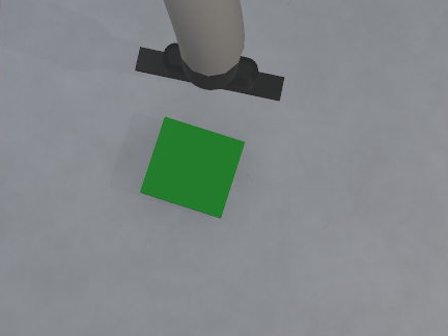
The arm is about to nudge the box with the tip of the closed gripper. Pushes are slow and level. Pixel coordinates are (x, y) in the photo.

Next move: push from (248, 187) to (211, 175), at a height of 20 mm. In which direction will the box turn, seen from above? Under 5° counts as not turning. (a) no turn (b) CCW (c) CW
a
